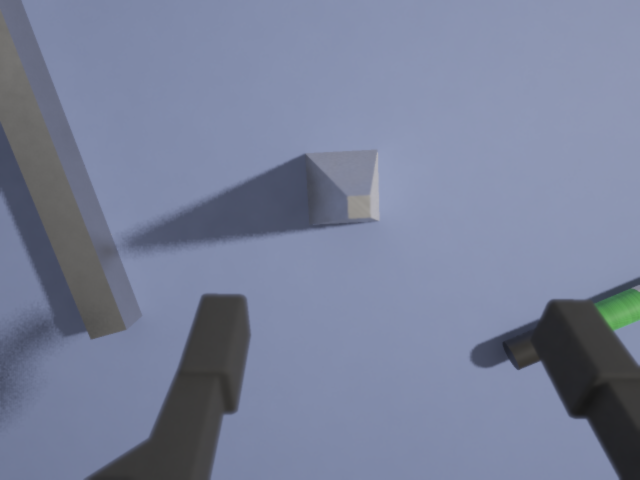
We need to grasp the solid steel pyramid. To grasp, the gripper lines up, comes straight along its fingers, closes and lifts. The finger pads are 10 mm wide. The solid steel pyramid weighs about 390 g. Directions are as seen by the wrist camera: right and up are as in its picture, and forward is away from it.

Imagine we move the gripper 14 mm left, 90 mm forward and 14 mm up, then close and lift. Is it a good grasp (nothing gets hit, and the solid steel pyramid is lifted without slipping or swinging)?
No

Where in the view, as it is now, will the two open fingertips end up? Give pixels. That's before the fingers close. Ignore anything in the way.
[251, 241] and [391, 244]

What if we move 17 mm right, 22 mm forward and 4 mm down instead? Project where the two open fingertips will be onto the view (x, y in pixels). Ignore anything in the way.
[334, 318] and [563, 321]

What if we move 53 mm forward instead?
[276, 286] and [454, 289]

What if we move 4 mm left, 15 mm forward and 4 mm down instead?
[241, 320] and [485, 324]

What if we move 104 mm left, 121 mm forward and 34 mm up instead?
[75, 200] and [194, 202]
